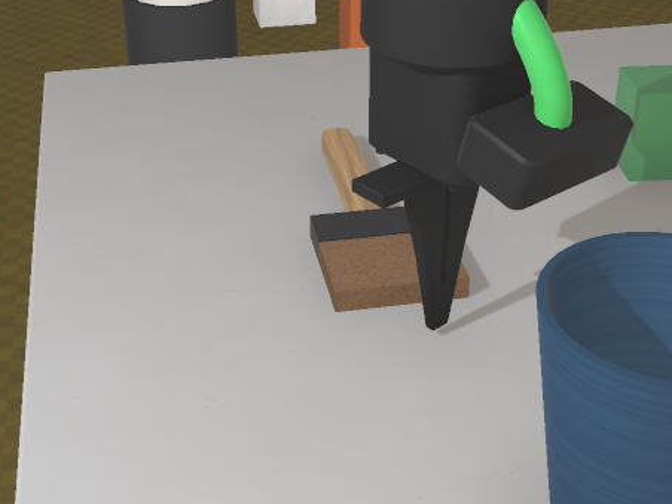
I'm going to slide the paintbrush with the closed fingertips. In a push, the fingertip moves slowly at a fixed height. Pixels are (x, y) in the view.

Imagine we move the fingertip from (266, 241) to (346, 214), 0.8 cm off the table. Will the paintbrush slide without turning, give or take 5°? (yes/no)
no
